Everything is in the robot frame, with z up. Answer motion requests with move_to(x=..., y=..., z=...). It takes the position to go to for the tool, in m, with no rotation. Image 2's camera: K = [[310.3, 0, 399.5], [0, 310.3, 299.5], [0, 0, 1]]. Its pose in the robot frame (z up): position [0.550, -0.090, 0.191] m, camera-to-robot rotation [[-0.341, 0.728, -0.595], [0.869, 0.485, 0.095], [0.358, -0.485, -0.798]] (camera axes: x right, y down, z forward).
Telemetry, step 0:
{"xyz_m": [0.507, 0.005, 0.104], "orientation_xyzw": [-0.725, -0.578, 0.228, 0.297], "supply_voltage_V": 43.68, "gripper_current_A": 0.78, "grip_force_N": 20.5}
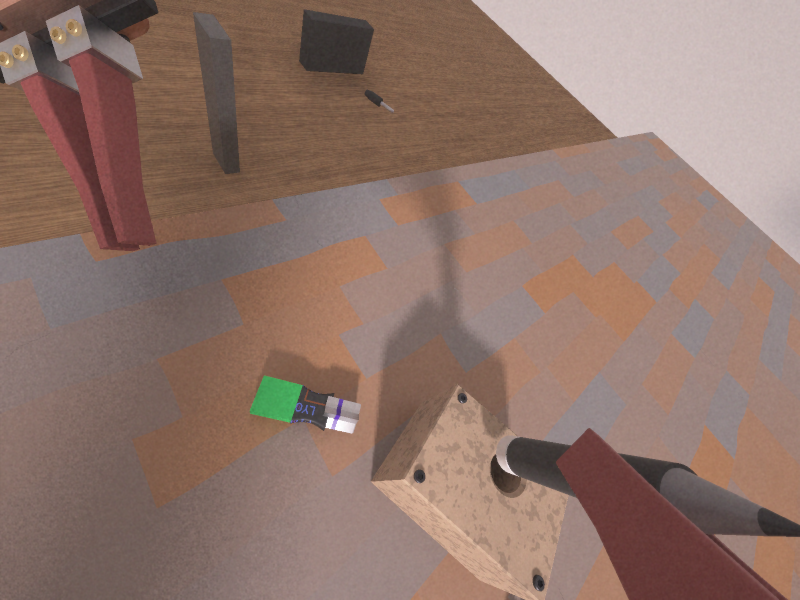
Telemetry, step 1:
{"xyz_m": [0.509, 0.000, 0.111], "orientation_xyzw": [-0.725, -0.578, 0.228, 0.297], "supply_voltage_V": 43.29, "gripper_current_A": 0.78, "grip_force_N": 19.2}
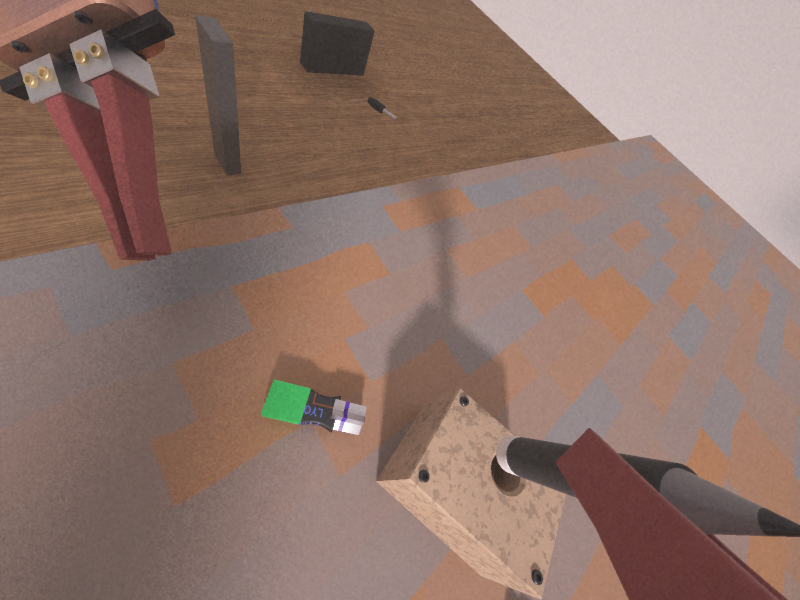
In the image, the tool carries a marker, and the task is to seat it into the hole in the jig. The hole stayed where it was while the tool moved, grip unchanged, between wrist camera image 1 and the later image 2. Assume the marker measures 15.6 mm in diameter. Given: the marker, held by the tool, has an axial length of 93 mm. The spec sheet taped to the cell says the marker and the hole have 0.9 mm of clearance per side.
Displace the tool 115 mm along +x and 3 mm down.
move_to(x=0.624, y=0.000, z=0.108)
